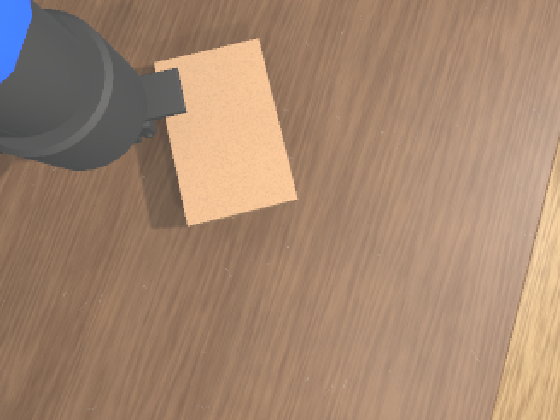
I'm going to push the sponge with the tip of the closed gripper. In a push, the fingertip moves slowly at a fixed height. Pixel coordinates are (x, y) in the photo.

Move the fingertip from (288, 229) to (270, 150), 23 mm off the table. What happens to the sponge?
It slides, and turns counterclockwise by about 10° (seen from above).
